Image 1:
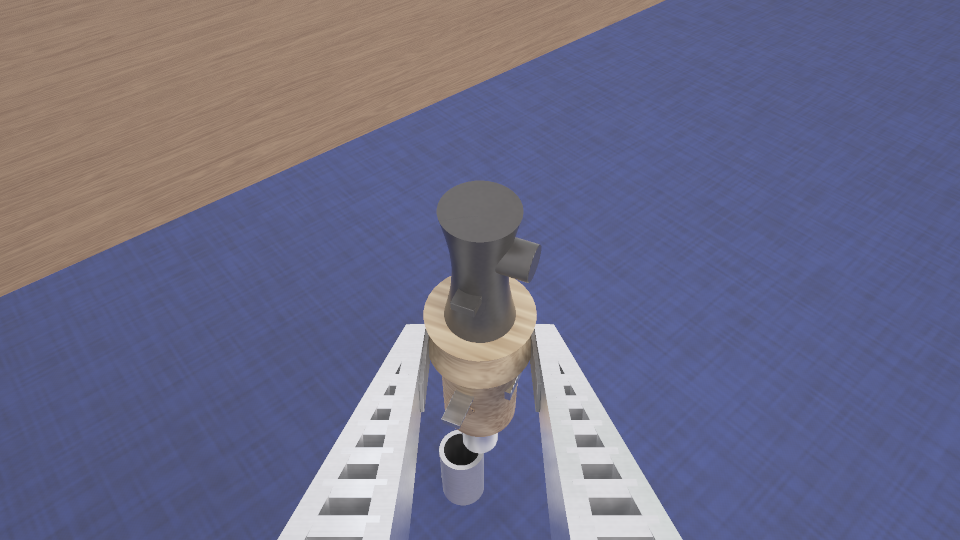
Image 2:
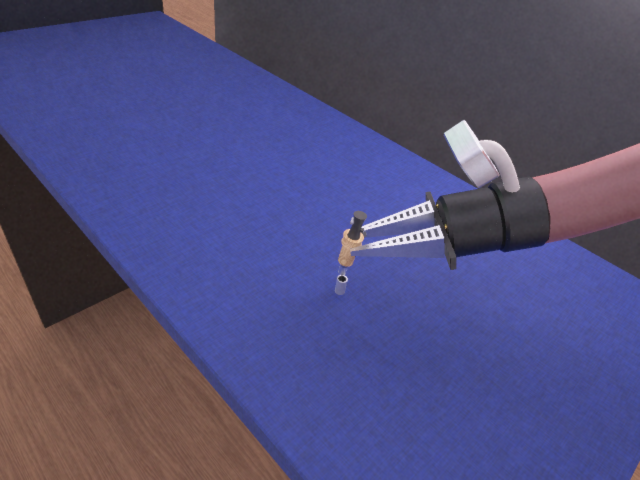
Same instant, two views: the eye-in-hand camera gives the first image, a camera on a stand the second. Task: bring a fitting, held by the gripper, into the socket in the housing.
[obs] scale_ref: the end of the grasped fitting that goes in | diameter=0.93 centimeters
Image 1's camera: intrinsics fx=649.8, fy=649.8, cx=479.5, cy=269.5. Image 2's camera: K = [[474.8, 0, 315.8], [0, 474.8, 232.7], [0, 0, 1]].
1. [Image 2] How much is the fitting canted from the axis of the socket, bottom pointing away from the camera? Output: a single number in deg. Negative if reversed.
-1
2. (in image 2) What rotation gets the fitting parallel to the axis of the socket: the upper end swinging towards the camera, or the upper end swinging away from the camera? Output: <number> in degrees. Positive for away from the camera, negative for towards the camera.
-1
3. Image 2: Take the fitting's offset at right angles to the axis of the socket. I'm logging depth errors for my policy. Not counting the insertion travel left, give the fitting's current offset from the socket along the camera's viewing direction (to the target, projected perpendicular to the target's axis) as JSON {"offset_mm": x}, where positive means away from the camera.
{"offset_mm": 4.6}
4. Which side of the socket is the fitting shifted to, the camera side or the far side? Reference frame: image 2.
The far side, 4.6 mm.
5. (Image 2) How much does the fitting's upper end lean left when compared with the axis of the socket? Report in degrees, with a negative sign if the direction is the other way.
-5
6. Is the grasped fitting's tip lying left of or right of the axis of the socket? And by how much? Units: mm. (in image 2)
left, 1.8 mm
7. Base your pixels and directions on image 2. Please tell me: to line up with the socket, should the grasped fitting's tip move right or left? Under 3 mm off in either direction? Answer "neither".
neither
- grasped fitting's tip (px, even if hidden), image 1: [480, 437]
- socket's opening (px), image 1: [461, 449]
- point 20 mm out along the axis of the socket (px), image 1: [459, 407]
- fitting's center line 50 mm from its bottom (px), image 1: [480, 328]
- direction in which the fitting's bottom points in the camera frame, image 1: [0.00, 0.64, 0.77]
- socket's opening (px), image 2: [342, 278]
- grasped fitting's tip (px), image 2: [341, 272]
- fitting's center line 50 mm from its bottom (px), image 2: [352, 239]
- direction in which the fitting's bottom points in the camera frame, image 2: [-0.19, 0.75, 0.63]
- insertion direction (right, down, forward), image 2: [-0.10, 0.75, 0.65]
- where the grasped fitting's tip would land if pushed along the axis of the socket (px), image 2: [341, 275]
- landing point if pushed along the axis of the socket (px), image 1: [480, 446]
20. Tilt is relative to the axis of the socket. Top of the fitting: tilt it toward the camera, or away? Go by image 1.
Away
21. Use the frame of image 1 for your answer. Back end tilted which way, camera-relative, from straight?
Toward the camera.
